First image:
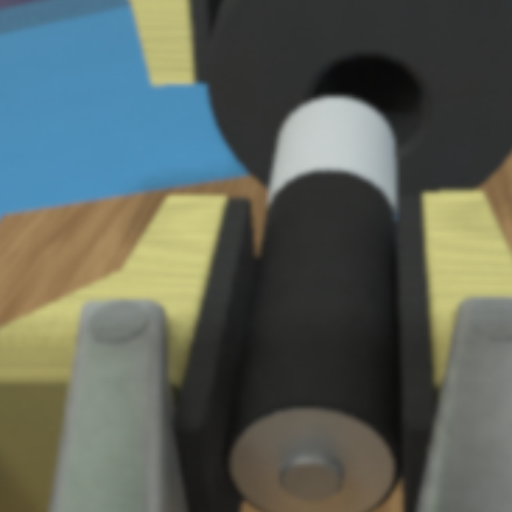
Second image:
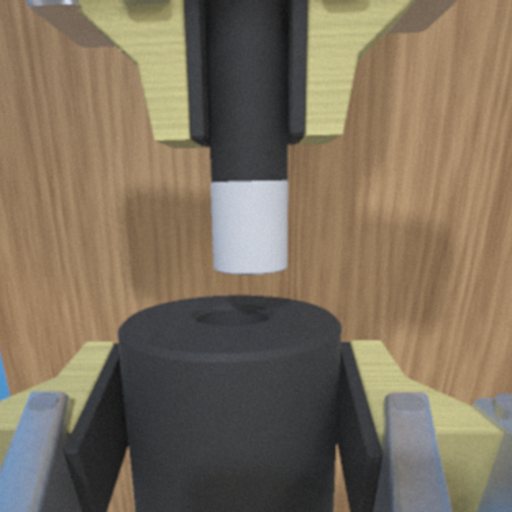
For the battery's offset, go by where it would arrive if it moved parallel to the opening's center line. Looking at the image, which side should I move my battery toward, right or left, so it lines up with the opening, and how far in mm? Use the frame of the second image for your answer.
Left, 3.7 mm

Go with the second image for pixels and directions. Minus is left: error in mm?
3.7 mm

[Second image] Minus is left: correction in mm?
-3.7 mm
